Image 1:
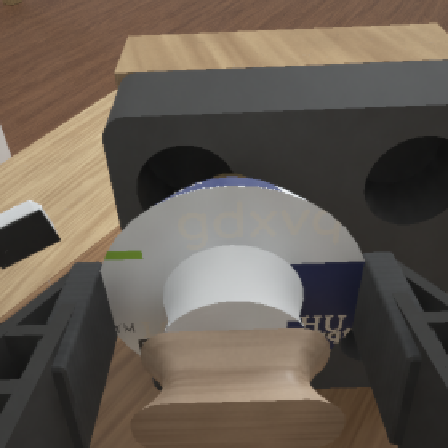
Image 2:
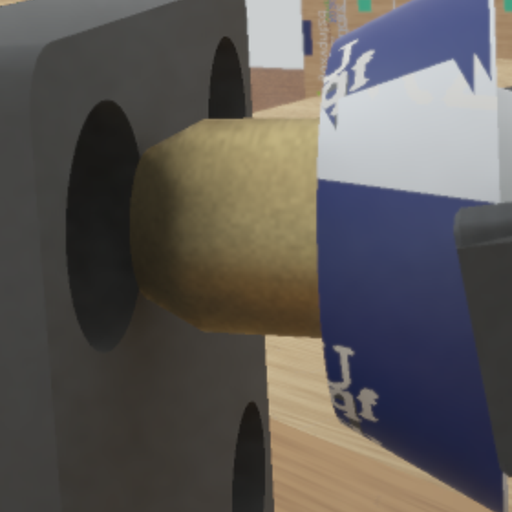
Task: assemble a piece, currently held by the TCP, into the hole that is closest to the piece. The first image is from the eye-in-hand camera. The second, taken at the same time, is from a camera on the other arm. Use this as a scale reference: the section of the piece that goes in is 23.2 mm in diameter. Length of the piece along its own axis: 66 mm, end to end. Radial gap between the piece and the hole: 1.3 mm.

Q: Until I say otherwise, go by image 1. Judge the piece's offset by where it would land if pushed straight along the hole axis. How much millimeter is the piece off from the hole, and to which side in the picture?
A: 11 mm to the right
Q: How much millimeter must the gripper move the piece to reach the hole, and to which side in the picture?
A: 11 mm to the left
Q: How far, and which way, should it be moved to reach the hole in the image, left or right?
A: 11 mm left
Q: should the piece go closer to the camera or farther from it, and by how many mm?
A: closer to the camera, 2 mm
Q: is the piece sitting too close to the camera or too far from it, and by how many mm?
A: too far from the camera, 2 mm
